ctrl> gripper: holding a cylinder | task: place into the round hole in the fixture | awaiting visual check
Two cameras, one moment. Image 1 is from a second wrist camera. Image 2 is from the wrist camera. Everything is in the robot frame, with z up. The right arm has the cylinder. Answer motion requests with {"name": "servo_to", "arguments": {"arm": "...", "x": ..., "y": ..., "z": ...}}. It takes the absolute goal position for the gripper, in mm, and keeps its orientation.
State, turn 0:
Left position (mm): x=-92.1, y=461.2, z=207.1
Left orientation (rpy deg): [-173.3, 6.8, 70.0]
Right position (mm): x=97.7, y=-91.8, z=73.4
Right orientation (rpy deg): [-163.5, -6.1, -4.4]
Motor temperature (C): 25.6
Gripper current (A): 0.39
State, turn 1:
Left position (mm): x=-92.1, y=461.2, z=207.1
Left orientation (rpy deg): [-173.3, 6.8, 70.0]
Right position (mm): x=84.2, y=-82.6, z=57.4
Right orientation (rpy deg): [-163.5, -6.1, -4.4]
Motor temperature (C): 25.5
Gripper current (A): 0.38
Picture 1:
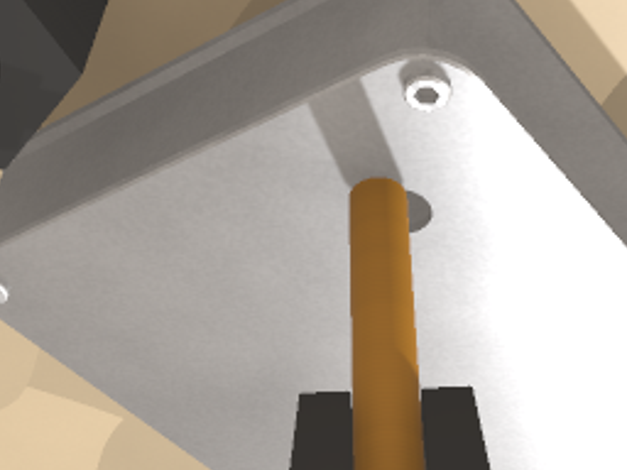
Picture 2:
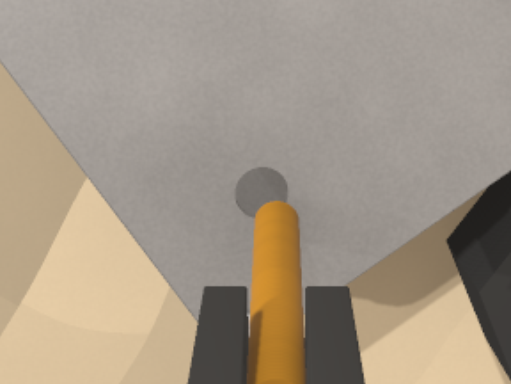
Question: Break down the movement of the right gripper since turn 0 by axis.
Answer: x=-13.5, y=9.2, z=-16.0
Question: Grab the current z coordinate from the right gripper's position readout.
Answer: 57.4
